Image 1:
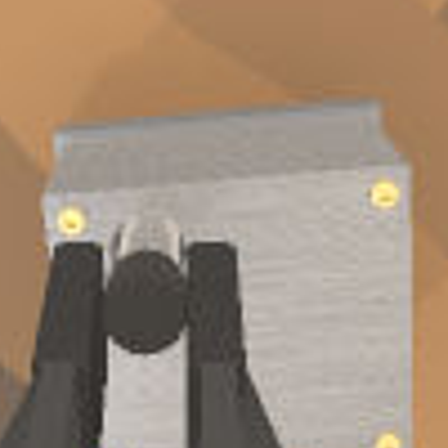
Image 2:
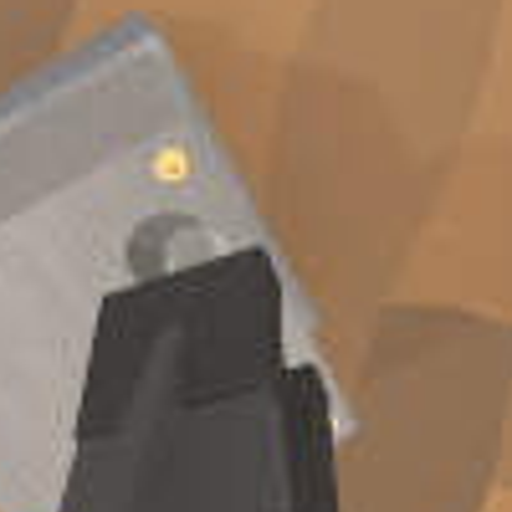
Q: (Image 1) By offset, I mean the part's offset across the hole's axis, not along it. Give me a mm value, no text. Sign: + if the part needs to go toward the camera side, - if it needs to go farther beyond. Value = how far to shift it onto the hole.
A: -4.2
